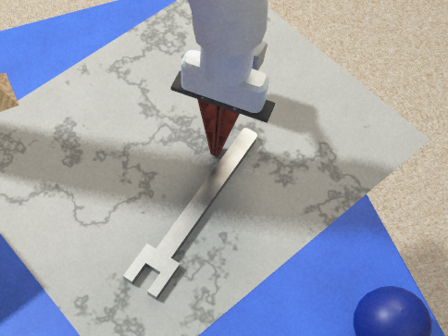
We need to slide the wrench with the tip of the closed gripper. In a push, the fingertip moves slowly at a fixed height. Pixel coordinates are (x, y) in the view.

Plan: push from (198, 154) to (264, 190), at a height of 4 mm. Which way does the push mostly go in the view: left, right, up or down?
right

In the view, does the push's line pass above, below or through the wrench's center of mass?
Above it

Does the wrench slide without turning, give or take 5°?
No.
